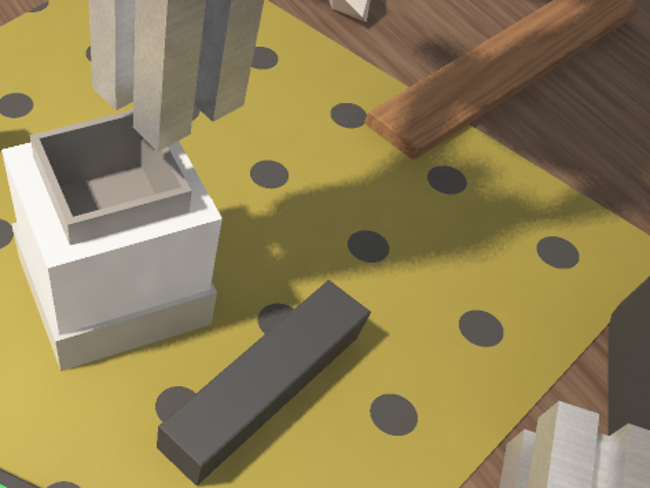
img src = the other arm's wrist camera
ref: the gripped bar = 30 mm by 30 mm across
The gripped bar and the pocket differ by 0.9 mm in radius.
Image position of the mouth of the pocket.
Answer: (108, 162)

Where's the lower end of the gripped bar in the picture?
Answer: (167, 96)

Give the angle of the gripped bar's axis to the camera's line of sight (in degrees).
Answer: 51

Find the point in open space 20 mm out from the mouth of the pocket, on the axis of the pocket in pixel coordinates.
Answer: (106, 101)

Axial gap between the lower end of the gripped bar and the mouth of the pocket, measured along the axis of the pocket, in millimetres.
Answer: 11.5 mm

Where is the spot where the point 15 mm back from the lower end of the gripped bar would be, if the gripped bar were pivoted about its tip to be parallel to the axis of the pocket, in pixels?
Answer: (170, 46)

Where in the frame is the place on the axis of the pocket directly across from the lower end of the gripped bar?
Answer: (107, 129)

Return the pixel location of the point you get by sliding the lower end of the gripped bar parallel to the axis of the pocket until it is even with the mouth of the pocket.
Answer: (165, 130)

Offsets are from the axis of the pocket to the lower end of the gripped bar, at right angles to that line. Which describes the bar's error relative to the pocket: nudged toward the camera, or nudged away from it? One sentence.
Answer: It's nudged away from the camera.

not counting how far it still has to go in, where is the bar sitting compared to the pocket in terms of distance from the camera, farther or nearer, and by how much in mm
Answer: farther, 13.2 mm

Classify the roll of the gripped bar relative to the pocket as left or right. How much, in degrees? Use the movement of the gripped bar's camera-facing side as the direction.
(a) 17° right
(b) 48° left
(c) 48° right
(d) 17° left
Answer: a

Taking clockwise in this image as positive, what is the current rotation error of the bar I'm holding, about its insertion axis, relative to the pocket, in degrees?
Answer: -17°
